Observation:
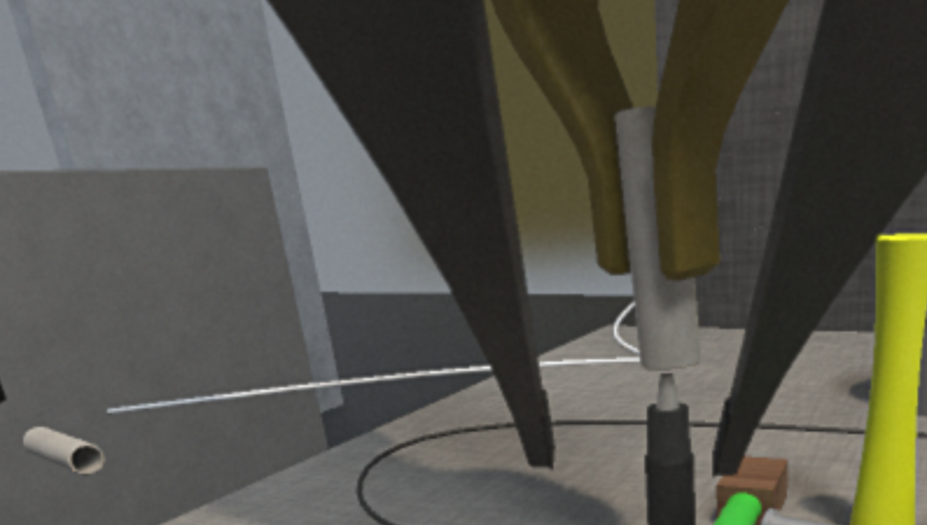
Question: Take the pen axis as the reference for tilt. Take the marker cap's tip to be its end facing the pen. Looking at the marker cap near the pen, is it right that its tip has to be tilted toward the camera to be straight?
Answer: No

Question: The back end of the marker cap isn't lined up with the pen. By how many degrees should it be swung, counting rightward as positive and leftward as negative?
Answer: +3°

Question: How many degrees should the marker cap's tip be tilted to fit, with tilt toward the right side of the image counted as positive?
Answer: -3°

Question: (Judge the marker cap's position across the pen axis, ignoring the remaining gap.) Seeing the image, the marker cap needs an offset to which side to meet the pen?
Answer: The left

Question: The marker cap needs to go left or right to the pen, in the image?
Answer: Left
